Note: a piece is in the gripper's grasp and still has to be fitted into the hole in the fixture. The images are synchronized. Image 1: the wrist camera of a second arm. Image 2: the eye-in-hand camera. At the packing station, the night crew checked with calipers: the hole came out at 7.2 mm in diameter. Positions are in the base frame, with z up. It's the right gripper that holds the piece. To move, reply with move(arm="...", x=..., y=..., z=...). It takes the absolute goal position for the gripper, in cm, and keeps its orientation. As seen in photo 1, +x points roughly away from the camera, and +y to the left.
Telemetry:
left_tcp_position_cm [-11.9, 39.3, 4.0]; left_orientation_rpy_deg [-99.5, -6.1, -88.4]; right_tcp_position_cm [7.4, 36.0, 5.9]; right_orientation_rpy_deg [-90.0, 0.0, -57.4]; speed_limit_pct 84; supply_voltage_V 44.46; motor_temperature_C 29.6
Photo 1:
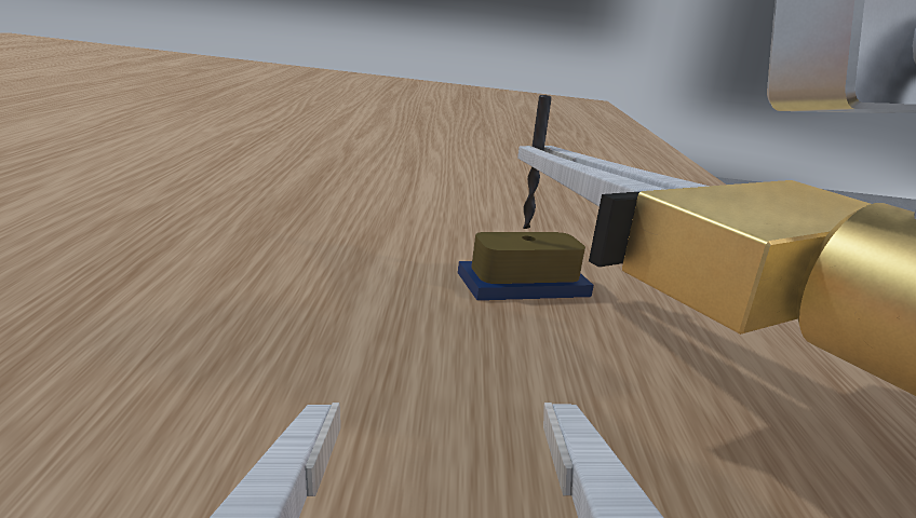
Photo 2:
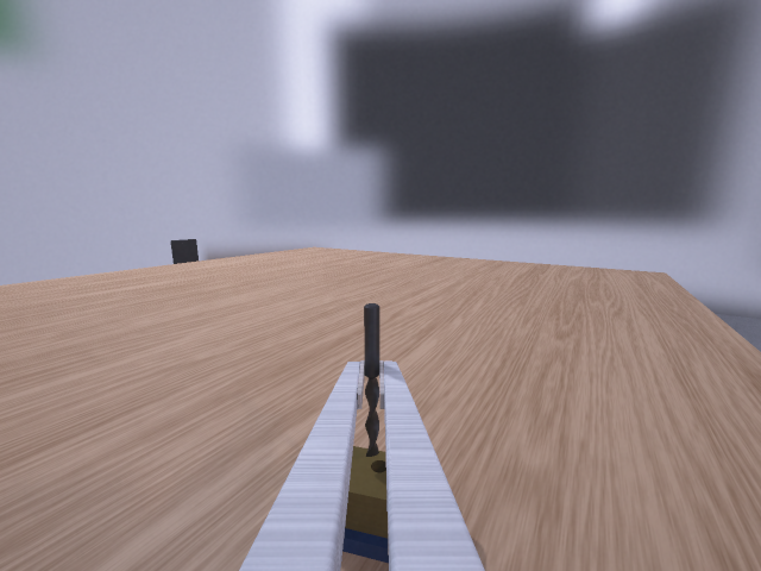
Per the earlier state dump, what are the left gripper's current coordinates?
[-11.9, 39.3, 4.0]
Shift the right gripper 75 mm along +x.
move(arm="right", x=14.9, y=36.0, z=5.9)
